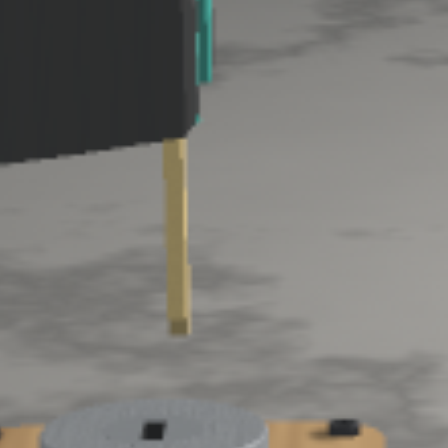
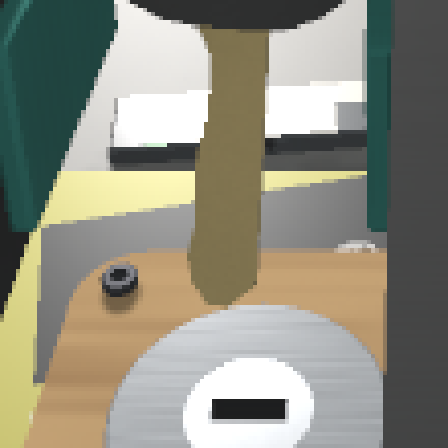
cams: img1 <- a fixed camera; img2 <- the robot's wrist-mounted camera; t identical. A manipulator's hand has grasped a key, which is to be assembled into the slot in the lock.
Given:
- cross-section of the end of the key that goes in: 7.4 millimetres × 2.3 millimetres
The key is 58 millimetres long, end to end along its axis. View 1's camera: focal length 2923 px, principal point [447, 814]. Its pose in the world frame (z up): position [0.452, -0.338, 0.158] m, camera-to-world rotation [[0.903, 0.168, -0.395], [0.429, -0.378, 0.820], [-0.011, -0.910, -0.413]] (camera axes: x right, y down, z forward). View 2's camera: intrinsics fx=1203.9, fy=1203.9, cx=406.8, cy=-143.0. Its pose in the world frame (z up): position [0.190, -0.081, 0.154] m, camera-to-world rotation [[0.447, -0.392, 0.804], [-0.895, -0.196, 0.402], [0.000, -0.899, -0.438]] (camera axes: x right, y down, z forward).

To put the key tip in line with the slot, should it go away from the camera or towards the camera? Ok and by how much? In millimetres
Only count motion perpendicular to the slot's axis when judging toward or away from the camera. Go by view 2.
Towards, 4.2 mm
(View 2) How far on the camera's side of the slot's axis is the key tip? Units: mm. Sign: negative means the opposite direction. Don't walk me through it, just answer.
-4.2
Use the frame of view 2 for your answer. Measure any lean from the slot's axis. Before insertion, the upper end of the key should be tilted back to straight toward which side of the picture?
Left
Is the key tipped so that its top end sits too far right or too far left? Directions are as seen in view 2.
right
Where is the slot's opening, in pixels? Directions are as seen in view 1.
[153, 430]
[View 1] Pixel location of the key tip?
[179, 332]
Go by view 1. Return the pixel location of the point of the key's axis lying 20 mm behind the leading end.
[175, 179]
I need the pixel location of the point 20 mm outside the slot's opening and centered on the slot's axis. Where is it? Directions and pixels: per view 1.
[145, 276]
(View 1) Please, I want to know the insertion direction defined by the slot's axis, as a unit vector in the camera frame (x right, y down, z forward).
[0.01, 0.91, 0.41]
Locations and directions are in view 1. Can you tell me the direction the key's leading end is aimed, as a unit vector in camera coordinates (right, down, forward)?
[-0.02, 0.87, 0.49]
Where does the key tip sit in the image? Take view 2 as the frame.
[219, 297]
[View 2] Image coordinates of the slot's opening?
[248, 410]
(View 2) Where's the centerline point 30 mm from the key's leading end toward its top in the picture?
[227, 50]
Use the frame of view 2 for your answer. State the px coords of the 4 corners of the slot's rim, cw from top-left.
[212, 398], [288, 398], [286, 422], [208, 422]
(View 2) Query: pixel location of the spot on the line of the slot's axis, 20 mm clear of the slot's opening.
[237, 266]
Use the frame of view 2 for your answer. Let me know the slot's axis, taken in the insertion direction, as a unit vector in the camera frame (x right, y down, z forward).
[0.00, 0.90, 0.44]
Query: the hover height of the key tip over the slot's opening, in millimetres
12.0 mm
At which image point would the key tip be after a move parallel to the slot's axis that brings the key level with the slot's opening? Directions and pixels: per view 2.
[227, 380]
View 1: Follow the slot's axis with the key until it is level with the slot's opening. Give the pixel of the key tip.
[184, 423]
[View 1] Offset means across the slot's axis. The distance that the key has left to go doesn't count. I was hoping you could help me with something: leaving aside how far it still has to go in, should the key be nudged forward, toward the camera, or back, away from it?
forward
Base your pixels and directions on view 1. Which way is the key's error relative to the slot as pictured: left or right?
Right
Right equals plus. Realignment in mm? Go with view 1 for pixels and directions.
-4.0 mm
